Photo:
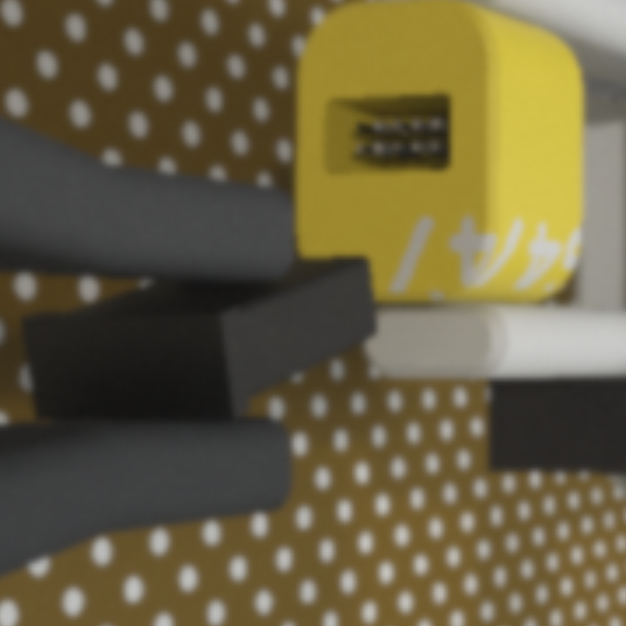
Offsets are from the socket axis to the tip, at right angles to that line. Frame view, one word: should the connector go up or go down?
up
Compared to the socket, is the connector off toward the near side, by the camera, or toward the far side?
Toward the near side, 8 mm.
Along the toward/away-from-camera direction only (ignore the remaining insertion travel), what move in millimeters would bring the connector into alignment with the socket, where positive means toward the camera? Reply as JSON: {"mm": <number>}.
{"mm": -8}
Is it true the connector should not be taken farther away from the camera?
No
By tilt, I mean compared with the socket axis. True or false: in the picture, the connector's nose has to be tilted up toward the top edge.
False
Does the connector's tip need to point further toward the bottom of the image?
Yes
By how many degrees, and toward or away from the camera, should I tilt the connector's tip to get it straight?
10 degrees, toward the camera.
